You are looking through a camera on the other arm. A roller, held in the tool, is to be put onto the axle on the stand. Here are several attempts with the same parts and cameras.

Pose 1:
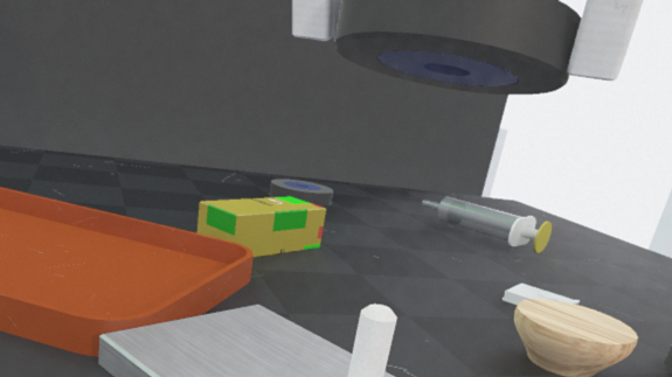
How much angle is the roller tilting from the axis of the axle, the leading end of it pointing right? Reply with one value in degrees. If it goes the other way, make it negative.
0
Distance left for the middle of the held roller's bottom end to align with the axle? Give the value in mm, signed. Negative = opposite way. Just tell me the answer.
2.8
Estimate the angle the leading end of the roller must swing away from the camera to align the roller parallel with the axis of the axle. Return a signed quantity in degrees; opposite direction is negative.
8
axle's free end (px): (380, 308)

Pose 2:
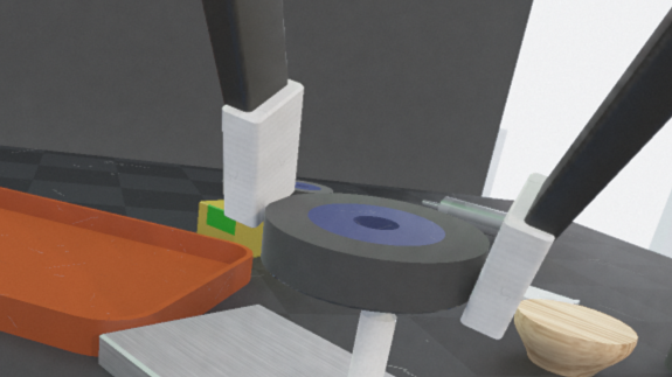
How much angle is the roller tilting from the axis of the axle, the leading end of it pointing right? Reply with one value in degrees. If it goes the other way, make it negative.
1
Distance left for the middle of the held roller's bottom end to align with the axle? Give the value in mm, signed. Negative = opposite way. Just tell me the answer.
-4.4
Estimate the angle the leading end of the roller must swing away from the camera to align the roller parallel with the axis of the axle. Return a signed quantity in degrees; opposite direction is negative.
-4
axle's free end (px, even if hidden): (380, 308)

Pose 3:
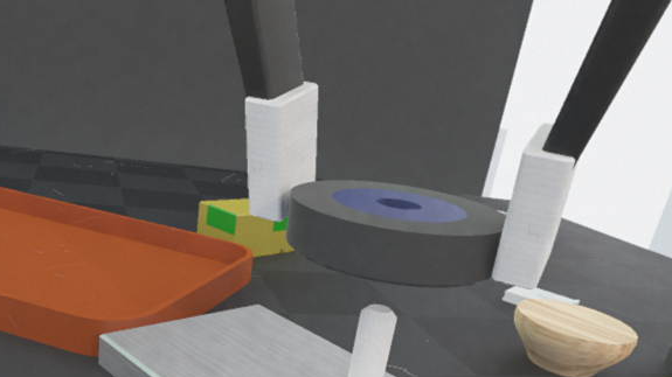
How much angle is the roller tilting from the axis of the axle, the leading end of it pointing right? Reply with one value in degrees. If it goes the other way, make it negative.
2
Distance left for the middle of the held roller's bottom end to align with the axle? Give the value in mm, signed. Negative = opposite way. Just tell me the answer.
-0.4
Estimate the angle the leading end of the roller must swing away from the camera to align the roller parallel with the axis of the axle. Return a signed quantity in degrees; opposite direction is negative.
-2
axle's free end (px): (380, 308)
